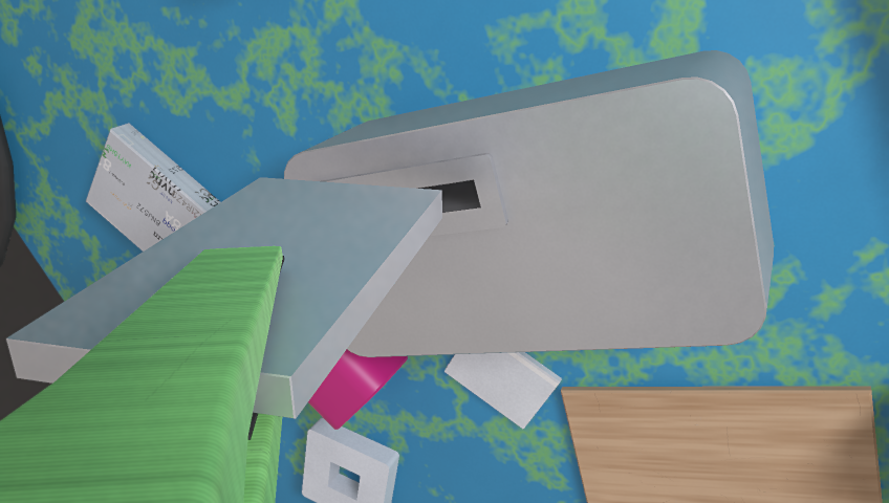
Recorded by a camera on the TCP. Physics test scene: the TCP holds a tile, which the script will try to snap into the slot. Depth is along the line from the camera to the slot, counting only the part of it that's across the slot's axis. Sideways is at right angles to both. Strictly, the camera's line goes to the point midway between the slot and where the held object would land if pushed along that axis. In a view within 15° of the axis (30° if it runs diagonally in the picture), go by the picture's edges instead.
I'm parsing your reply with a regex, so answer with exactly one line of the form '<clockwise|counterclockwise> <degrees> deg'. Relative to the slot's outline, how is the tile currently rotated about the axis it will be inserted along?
clockwise 15 deg
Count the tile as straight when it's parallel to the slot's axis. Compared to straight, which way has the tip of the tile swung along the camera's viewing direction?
Away from the camera
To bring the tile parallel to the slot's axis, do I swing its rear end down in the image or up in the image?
up
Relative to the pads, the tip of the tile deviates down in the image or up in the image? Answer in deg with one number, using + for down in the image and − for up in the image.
3
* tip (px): (349, 197)
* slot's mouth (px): (396, 205)
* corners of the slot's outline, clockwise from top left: (321, 203), (473, 180), (480, 208), (329, 228)
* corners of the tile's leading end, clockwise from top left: (260, 177), (442, 189), (442, 217), (263, 203)
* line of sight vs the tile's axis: 29°
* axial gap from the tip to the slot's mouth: 15.0 mm
